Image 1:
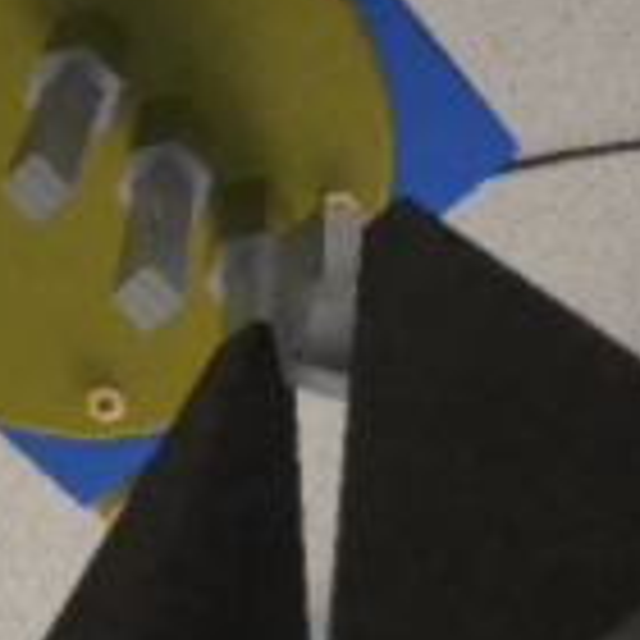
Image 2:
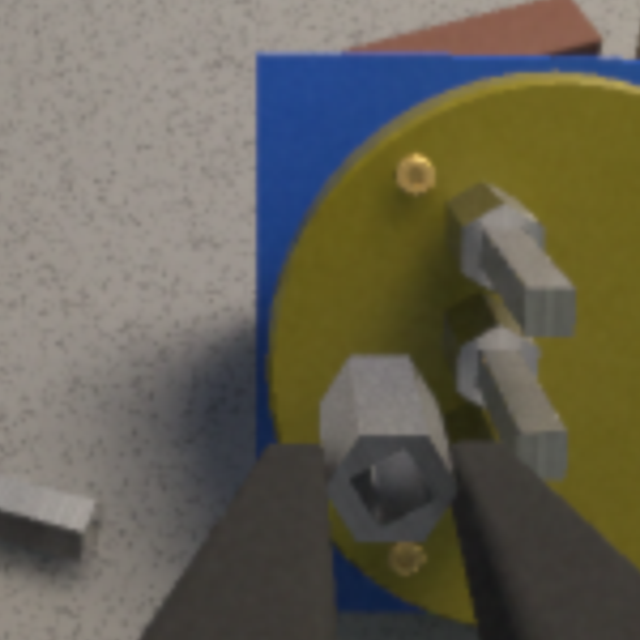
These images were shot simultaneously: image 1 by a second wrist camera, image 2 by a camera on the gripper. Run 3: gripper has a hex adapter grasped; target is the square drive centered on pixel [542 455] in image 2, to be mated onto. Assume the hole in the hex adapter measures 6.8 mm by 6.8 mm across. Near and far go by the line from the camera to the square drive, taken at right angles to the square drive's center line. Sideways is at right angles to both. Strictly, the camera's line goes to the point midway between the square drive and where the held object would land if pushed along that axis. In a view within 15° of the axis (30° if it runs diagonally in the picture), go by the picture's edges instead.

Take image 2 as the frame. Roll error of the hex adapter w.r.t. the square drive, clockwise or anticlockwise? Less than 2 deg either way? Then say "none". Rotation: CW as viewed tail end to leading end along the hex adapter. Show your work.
Across its leading end, its midline runs from (333, 428) to (423, 380)
Matched to the square drive, that would run from (326, 404) to (429, 404)
So it's rolled about 30° anticlockwise
Answer: anticlockwise
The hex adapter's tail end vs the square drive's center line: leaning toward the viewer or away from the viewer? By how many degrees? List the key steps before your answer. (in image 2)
Leading end at (378, 404)
20 mm back along its center line: (389, 473)
If it were straight, that would be at (389, 460)
The difference has a component of 12.2 px away from the viewer
At about 8.85 px/mm, that's 12.2 / 8.85 = 1.4 mm
Its tail end leans asin(1.4 / 20) = 4° that way, so its leading end points toward the viewer
Answer: away, 4 deg
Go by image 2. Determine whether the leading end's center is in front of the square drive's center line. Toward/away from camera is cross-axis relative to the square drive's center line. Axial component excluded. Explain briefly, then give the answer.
Image 2: leading end at (378, 404), square drive at (542, 455)
Image 1: leading end at (337, 258), square drive at (147, 299)
Let g be the gap along the axis, d the offset away from image 2's camera, and s the offset to the right in image 2
s ≈ -16.7 mm
In image 2 it looks -14.4 mm out along the axis: 0.38 g + 0.92 d + 0.11 s = -14.4
In image 1 it looks -7.6 mm out along the axis: 0.41 g - 0.27 d + 0.87 s = -7.6
Solving: g = 6.2 mm, d = -16.2 mm
Answer: yes
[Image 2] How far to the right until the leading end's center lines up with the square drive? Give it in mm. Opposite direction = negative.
16.7
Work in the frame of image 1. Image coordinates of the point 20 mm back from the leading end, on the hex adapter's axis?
(338, 326)
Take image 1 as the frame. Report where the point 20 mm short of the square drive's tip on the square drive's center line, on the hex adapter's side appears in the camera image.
(135, 376)
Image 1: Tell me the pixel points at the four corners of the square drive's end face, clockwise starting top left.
(109, 297), (147, 264), (185, 301), (146, 333)
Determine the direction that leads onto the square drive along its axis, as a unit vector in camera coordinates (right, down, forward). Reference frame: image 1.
[-0.06, -0.32, 0.95]
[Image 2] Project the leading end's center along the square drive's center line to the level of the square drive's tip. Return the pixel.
(374, 388)
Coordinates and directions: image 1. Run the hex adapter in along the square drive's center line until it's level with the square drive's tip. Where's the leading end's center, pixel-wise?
(334, 237)
